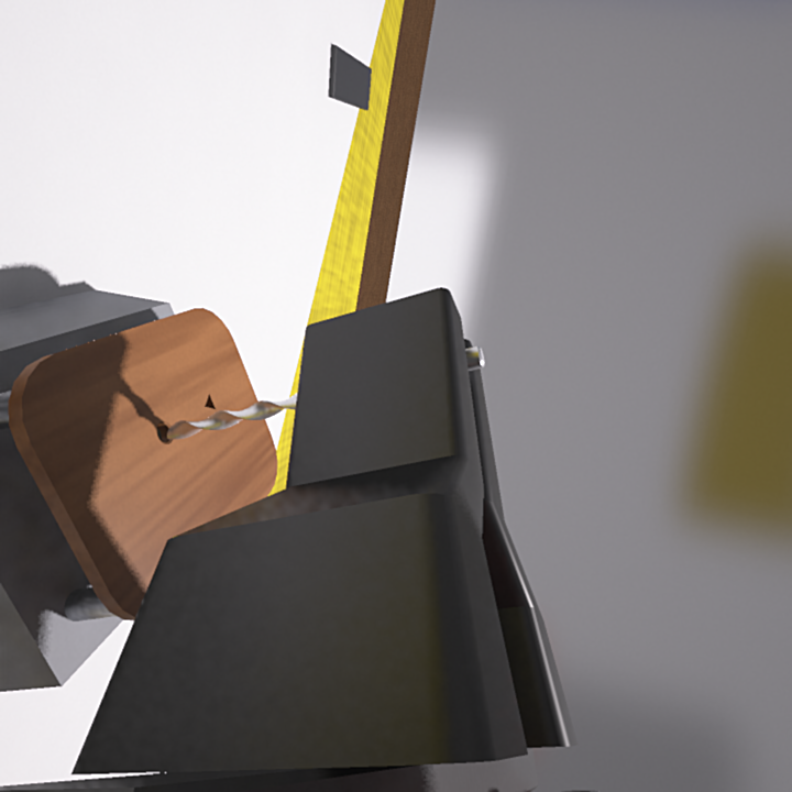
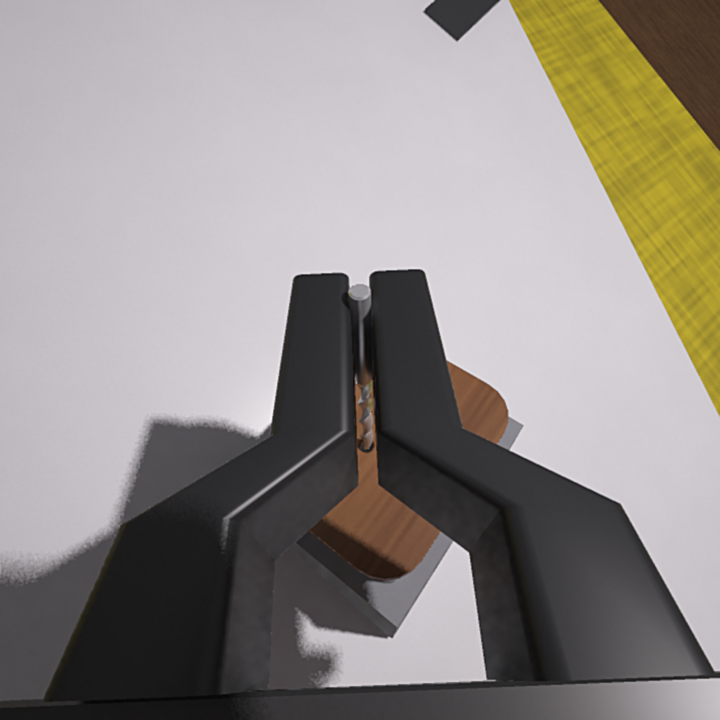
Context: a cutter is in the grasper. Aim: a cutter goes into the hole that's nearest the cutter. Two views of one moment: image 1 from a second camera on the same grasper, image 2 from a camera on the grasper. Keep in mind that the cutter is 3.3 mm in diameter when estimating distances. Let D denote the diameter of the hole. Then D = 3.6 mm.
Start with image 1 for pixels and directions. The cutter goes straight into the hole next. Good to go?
Yes. It's lined up and straight, so slide it straight in.
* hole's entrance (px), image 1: (165, 432)
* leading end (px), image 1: (171, 431)
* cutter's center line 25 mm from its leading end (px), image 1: (295, 401)
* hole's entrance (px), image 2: (366, 445)
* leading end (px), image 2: (366, 443)
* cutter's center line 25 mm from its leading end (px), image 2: (364, 394)
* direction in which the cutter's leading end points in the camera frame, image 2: [0.03, 0.55, 0.84]
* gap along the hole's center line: 1.2 mm
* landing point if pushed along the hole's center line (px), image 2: (366, 445)
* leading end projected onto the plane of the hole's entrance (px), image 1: (165, 433)
